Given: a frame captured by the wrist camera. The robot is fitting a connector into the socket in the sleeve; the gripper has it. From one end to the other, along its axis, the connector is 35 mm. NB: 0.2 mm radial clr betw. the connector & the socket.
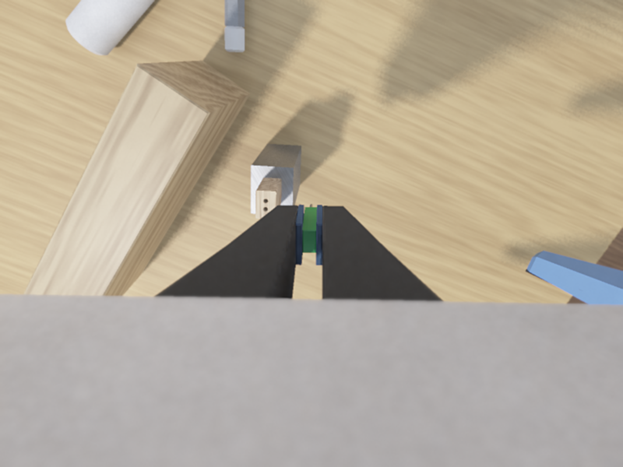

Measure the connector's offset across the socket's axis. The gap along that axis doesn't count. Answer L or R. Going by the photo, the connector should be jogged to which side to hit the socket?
L

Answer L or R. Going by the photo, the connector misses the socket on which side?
R

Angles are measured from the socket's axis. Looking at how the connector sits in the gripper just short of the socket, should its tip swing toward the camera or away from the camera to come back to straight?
Its tip should swing 2° toward the camera.
